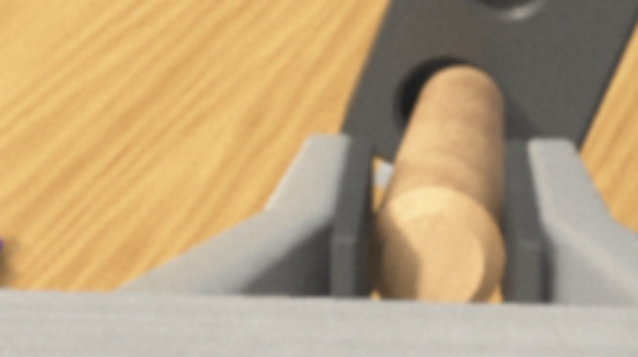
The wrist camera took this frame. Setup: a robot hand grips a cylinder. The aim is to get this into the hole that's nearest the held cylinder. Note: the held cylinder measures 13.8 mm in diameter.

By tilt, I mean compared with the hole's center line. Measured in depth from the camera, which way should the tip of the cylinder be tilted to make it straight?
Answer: Toward the camera
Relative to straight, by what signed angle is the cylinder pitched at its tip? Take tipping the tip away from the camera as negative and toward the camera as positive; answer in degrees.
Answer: -8°
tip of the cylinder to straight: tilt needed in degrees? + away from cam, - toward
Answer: -8°
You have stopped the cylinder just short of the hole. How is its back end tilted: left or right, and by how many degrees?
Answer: Left, 2°
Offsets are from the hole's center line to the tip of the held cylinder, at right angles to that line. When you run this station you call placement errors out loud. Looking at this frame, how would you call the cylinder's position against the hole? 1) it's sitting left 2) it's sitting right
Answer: 2
